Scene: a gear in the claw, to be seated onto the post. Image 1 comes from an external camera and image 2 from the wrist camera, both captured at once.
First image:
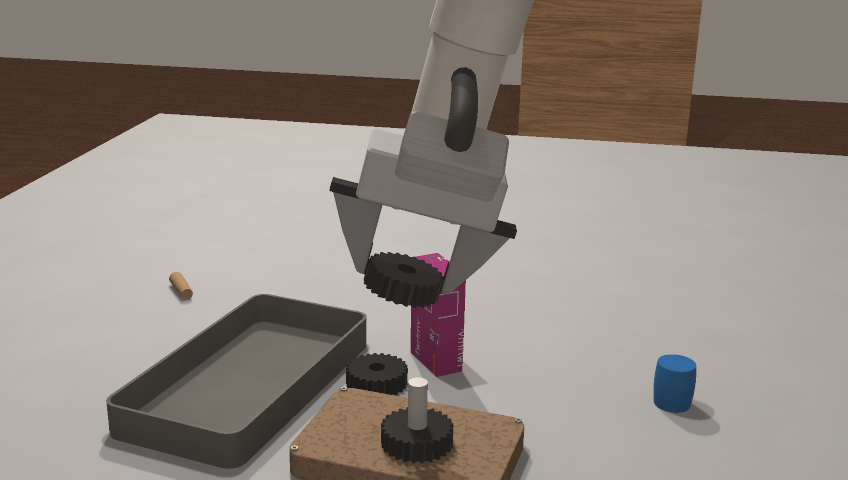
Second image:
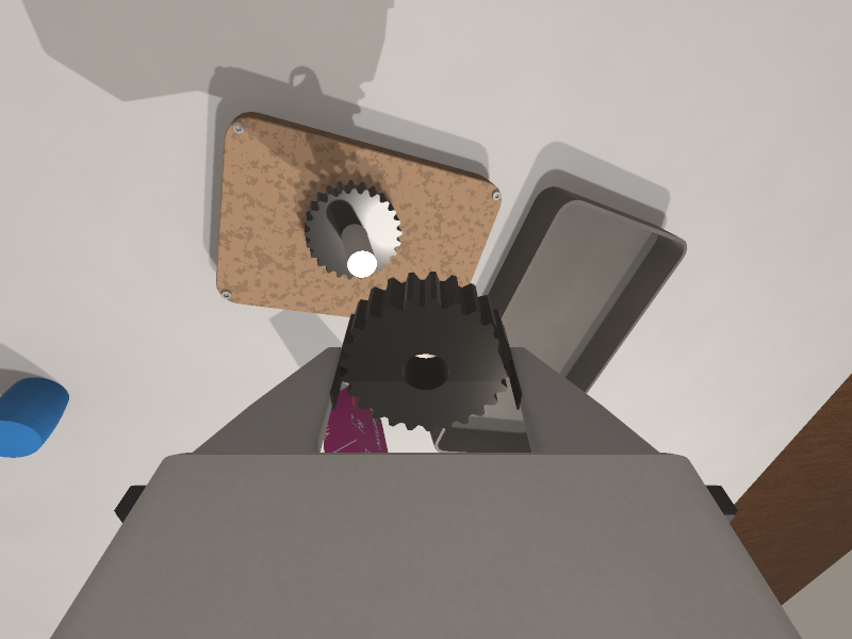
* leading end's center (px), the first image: (400, 289)
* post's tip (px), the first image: (418, 382)
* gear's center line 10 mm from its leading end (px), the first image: (404, 274)
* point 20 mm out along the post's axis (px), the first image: (418, 353)
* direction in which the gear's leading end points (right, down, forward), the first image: [-0.26, 0.90, 0.34]
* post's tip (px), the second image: (362, 264)
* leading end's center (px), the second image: (425, 341)
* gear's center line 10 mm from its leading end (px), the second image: (425, 362)
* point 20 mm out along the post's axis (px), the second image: (368, 286)
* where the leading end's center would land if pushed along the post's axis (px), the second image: (388, 251)
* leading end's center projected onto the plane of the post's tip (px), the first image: (399, 385)

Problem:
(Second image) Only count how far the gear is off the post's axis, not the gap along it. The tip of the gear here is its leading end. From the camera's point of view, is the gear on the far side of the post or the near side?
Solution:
The near side

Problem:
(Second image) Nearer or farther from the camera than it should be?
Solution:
nearer

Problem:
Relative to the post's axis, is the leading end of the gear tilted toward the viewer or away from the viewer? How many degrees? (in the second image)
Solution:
3° away

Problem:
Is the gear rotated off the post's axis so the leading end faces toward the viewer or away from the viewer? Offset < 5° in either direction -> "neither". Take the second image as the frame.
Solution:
neither

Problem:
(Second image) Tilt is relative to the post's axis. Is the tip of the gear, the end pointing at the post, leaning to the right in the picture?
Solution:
Yes

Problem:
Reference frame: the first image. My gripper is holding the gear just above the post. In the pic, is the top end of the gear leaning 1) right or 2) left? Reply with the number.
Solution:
1
